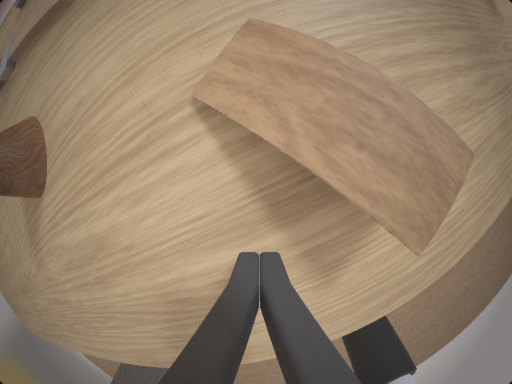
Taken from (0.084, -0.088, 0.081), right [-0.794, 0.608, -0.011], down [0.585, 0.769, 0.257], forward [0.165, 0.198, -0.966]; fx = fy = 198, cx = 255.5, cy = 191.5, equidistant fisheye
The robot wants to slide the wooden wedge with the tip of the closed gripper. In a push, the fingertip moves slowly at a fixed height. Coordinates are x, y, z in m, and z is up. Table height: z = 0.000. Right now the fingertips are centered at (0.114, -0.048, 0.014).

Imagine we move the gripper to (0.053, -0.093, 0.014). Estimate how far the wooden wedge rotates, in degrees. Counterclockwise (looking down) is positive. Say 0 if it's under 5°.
-45
